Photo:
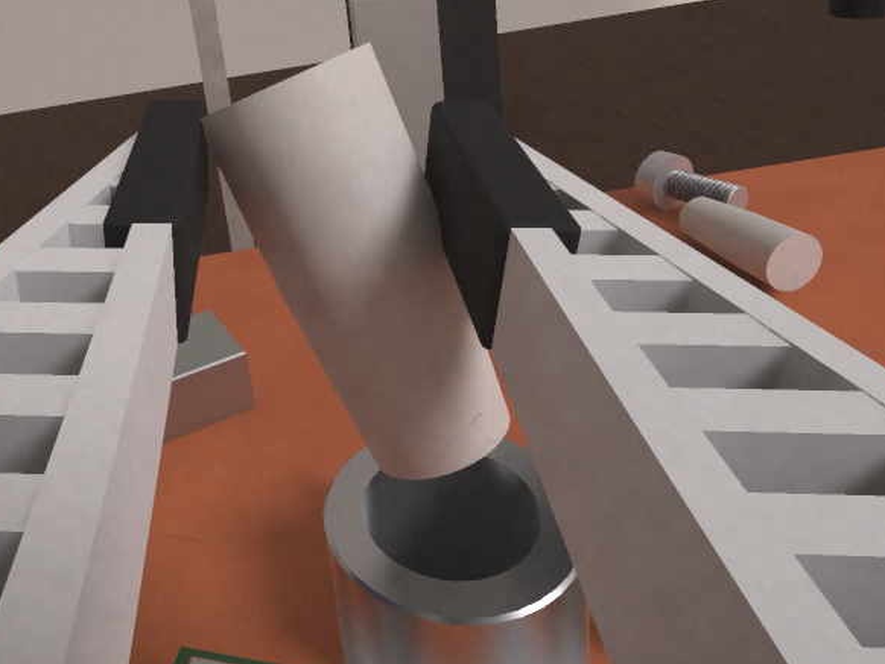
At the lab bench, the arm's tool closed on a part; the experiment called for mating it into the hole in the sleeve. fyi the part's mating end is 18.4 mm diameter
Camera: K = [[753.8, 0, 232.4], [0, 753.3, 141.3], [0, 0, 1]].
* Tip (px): (440, 435)
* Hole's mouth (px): (448, 507)
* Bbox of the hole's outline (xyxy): [362, 448, 540, 581]
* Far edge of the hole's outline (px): (442, 448)
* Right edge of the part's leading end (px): (509, 414)
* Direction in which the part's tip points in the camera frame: [0.41, 0.91, 0.04]

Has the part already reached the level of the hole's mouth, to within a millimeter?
No
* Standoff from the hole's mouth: 10 mm
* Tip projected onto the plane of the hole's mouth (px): (447, 507)

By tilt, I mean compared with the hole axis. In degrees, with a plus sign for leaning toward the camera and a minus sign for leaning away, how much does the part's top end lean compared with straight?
-10°
